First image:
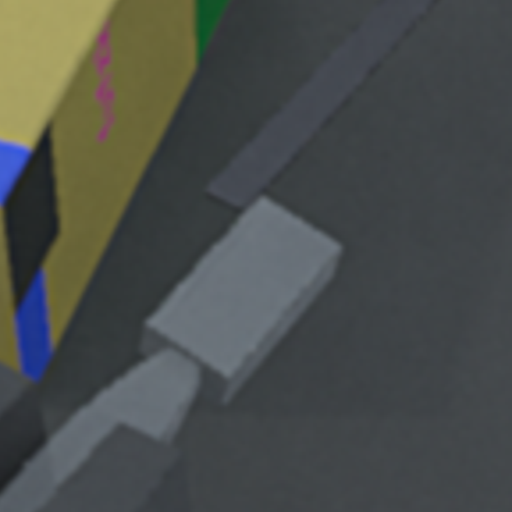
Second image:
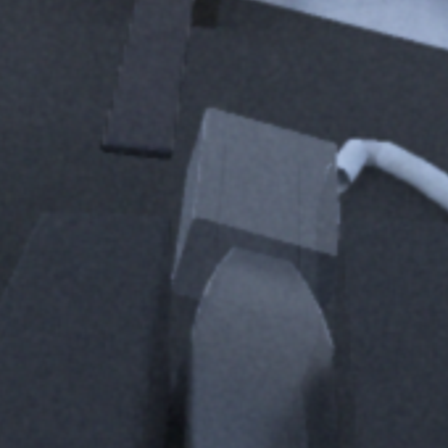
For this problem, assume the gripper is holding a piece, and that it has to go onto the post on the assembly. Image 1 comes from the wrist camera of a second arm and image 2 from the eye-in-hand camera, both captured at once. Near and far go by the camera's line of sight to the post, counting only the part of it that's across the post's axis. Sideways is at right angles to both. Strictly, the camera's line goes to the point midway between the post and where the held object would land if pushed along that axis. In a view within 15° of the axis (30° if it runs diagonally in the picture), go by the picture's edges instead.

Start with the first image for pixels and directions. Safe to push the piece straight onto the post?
Not yet. Turn the piece 9.5 degrees counterclockwise, as seen from its rear end. Move the piece 8 mm left and 5 mm farther from the camera. Then push it straight on.
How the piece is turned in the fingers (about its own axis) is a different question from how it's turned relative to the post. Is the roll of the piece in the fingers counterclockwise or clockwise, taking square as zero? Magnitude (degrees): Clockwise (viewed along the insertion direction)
15.2 degrees clockwise
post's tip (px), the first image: [224, 202]
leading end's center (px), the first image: [297, 235]
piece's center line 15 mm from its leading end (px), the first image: [218, 325]
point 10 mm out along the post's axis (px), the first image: [172, 259]
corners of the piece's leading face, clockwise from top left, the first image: [261, 193], [342, 244], [333, 275], [254, 225]
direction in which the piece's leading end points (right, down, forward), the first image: [0.56, -0.59, 0.58]
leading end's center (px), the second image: [261, 157]
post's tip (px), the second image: [136, 151]
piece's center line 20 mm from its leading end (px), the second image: [256, 267]
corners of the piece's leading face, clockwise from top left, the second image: [207, 105], [337, 142], [315, 209], [186, 172]
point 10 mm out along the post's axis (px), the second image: [127, 200]
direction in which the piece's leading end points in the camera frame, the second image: [0.03, -0.42, 0.91]
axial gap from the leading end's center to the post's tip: 0 mm
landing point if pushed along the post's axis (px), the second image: [261, 156]
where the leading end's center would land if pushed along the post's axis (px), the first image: [298, 233]
